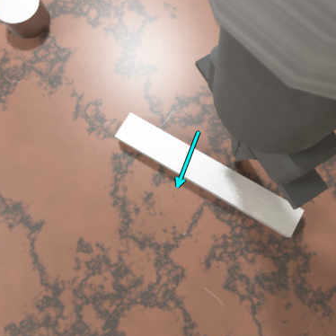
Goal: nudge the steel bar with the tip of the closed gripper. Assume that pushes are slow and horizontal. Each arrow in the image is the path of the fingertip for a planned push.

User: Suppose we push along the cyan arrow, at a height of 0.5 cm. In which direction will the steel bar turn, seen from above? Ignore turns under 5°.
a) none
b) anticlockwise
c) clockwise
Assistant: b
